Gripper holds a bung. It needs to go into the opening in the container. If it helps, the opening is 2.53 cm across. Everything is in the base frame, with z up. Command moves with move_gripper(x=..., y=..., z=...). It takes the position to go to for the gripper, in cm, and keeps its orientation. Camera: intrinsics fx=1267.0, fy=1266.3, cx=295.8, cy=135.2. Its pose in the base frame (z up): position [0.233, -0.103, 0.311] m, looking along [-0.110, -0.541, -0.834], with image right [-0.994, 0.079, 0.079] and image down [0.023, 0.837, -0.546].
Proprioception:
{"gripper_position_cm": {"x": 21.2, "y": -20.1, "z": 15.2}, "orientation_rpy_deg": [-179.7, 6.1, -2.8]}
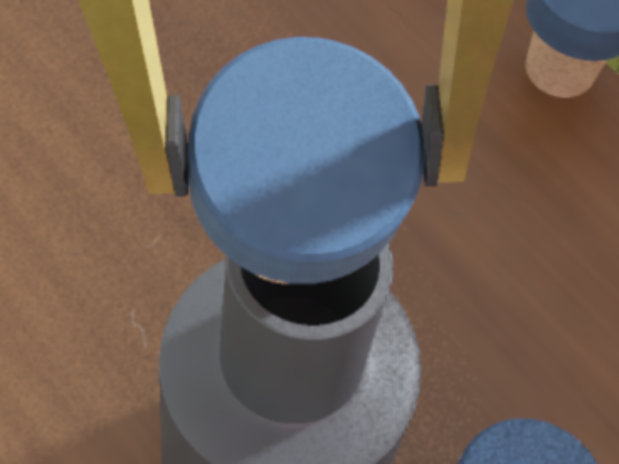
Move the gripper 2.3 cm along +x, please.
move_gripper(x=23.5, y=-20.1, z=15.2)
